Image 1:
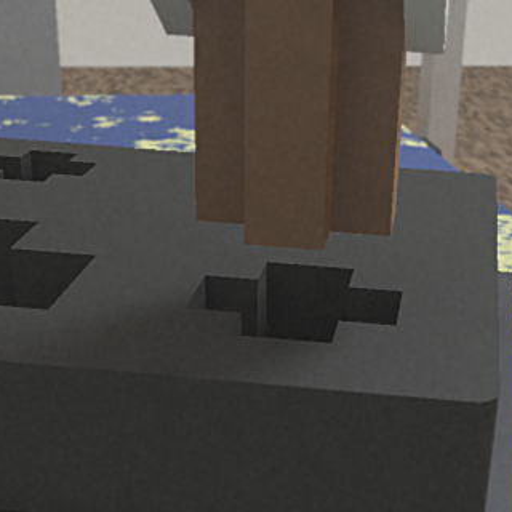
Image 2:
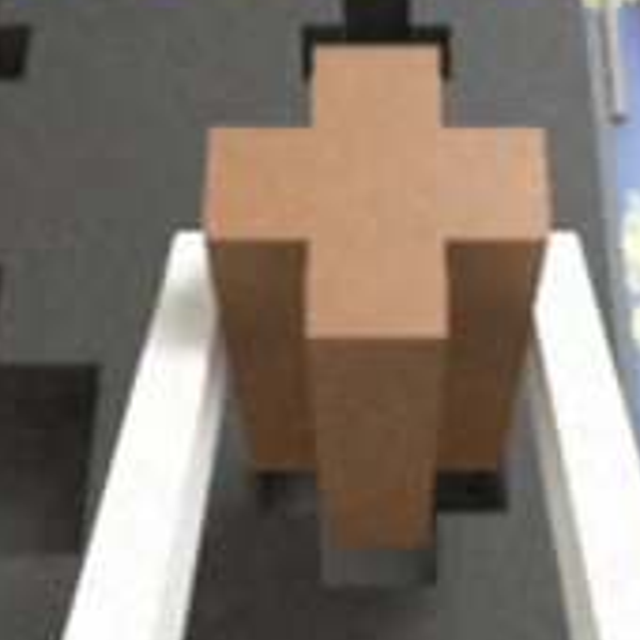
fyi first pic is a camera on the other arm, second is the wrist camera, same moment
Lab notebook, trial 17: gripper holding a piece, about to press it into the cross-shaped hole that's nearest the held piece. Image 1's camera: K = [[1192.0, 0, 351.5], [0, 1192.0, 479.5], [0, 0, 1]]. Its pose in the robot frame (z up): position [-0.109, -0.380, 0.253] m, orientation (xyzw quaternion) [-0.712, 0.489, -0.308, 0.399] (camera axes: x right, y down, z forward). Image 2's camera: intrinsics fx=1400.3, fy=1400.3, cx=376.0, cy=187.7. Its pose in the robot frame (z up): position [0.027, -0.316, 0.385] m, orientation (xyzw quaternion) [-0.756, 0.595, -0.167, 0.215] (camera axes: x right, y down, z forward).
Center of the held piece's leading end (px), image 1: [297, 217]
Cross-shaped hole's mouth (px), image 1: [296, 299]
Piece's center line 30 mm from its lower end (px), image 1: [302, 59]
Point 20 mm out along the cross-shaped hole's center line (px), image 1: [299, 204]
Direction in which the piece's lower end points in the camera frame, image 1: [-0.05, 0.87, 0.49]
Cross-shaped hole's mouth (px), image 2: [376, 455]
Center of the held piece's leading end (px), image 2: [376, 424]
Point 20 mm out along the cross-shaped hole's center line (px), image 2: [376, 408]
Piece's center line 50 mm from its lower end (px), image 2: [376, 272]
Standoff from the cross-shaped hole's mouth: 18 mm
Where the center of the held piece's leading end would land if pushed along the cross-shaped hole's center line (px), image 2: [376, 466]
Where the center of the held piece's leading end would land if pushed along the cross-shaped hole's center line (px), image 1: [295, 302]
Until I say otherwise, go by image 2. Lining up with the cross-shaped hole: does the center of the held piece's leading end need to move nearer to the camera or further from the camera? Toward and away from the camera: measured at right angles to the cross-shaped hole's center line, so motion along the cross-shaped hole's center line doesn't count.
Further
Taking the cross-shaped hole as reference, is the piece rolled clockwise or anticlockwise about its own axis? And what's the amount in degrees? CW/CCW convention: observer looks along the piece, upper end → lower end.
0 degrees
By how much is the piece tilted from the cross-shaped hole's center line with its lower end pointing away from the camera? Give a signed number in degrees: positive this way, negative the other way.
0
